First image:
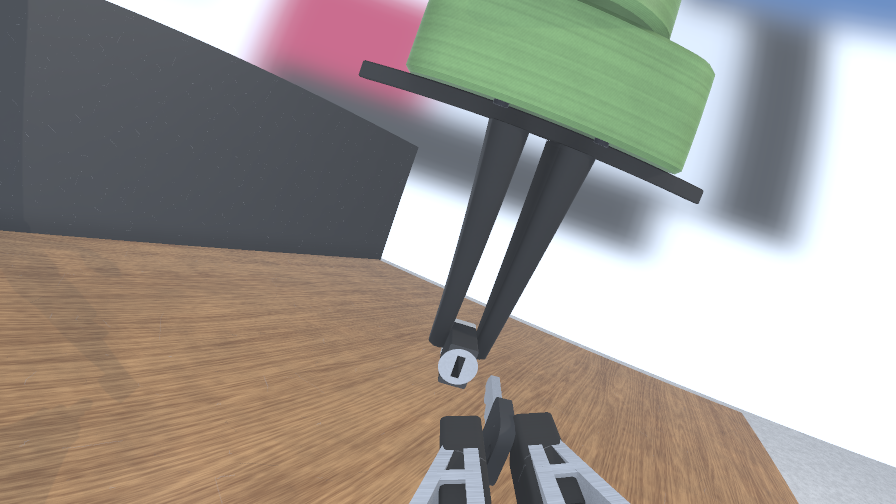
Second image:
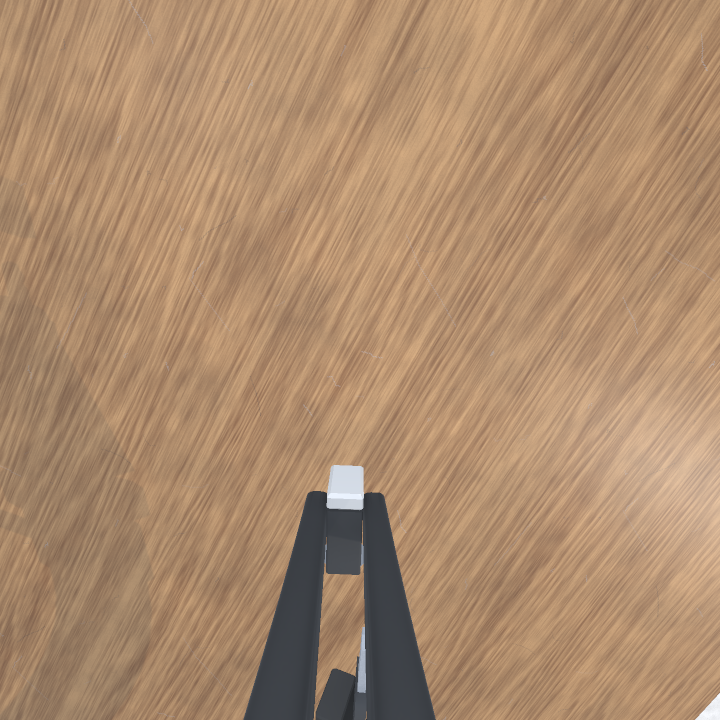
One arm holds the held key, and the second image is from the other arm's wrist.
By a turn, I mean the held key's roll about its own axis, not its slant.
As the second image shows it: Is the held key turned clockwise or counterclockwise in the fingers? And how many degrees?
counterclockwise, 16 degrees
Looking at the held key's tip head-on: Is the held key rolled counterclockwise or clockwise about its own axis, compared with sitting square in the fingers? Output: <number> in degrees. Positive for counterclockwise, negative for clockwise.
+16
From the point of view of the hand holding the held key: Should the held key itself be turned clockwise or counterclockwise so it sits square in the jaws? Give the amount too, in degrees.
counterclockwise, 16 degrees
